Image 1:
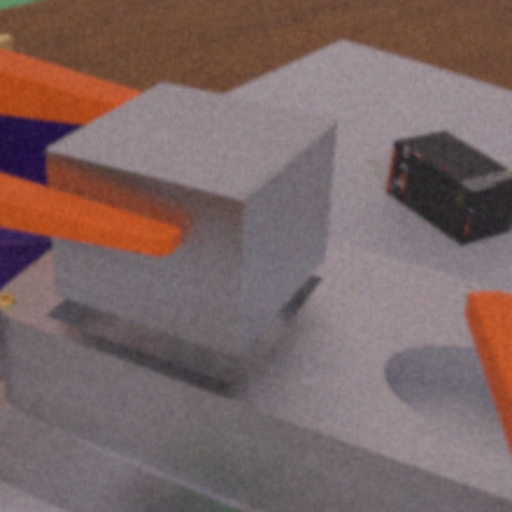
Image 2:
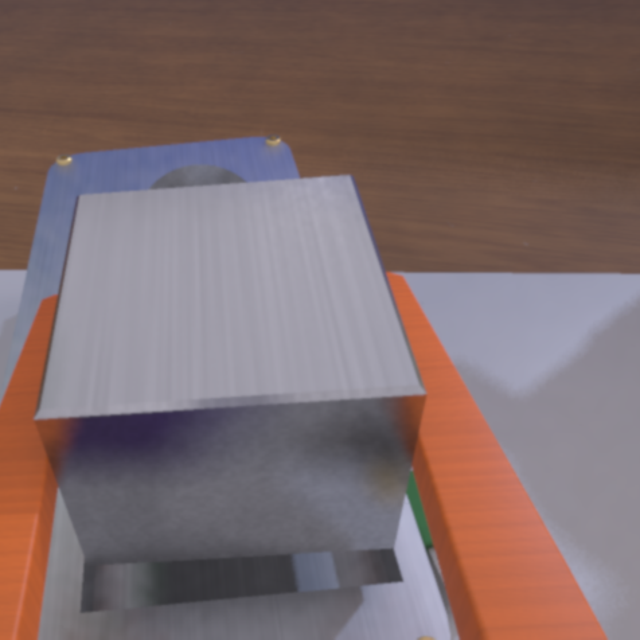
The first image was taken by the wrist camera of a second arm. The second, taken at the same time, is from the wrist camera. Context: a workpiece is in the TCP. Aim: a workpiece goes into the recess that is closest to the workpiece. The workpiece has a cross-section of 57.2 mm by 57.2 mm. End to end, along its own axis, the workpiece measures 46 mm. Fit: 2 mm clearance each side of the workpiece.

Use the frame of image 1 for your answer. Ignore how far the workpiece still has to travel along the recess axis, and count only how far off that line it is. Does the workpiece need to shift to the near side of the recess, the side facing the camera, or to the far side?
far

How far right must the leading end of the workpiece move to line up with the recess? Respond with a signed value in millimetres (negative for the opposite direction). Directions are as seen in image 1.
-1.2

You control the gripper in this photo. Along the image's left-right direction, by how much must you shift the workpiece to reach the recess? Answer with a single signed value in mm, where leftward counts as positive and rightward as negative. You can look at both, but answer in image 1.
+1.2 mm

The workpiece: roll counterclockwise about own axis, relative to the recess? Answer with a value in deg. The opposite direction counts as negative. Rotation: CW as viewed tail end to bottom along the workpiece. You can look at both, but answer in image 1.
-2

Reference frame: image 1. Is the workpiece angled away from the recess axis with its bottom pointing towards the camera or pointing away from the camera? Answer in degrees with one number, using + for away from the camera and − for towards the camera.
-1

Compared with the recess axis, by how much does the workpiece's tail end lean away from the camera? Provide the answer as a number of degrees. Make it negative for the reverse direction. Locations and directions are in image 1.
1
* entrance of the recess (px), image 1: (189, 296)
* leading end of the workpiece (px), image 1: (195, 279)
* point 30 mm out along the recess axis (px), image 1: (195, 206)
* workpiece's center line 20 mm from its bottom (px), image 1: (196, 218)
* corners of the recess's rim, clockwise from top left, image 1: (44, 316), (150, 224), (323, 278), (239, 387)
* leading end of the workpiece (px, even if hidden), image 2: (231, 433)
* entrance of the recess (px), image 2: (227, 463)
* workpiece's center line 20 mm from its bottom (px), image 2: (227, 373)
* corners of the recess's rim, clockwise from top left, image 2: (97, 376), (335, 353), (403, 581), (80, 613)
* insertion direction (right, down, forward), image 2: [0.07, 0.78, 0.62]
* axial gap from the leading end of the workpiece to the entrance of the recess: 7.4 mm
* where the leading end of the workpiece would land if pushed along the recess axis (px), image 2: (233, 455)
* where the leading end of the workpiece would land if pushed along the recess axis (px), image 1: (193, 300)
